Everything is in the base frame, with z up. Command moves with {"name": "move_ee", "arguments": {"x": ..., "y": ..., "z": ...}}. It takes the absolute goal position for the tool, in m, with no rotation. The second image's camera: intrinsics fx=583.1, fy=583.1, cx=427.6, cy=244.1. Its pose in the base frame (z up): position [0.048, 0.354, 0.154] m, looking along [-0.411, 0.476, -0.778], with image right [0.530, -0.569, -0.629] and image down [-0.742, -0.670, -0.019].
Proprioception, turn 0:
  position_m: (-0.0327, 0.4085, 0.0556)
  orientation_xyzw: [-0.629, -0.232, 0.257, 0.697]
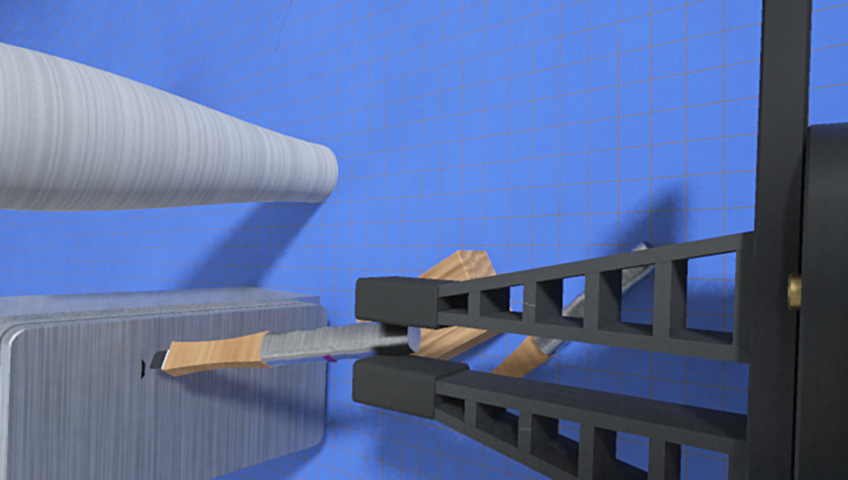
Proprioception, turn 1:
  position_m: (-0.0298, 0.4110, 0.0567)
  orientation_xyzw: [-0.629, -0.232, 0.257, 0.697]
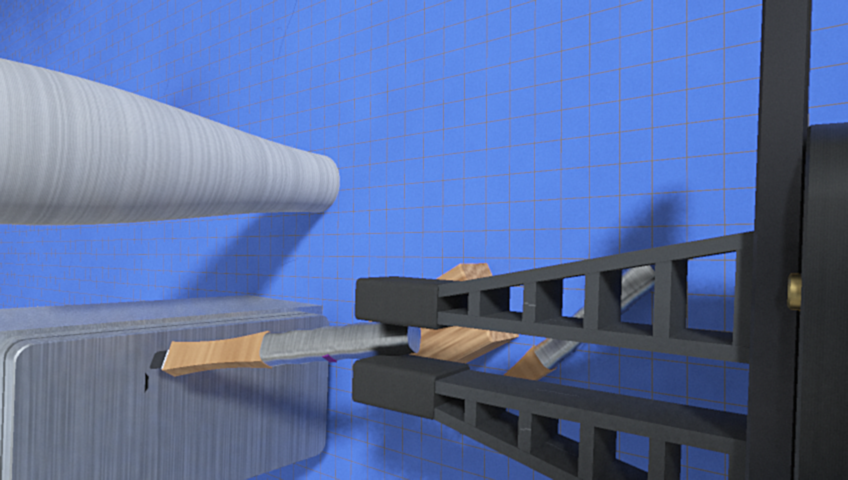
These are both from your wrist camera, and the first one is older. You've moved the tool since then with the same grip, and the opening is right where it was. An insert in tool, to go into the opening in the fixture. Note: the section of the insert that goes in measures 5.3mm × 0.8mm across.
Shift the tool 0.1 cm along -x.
{"name": "move_ee", "arguments": {"x": -0.0308, "y": 0.4110, "z": 0.0567}}
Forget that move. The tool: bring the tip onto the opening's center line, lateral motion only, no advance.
{"name": "move_ee", "arguments": {"x": -0.0348, "y": 0.4067, "z": 0.0565}}
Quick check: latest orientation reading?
[-0.629, -0.232, 0.257, 0.697]
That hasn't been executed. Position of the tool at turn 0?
(-0.0327, 0.4085, 0.0556)
